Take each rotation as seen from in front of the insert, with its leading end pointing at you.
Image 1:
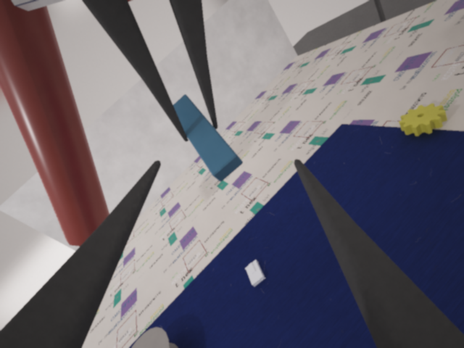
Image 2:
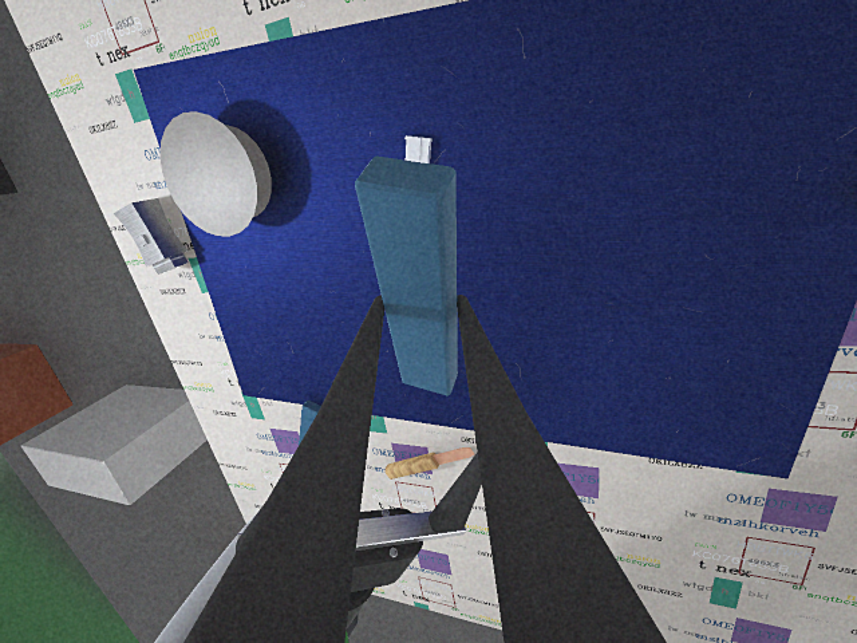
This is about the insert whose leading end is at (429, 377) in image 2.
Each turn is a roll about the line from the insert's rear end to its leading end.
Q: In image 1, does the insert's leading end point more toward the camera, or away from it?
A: toward
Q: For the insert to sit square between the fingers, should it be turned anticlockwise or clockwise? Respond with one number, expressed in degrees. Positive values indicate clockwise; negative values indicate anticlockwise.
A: 20.5
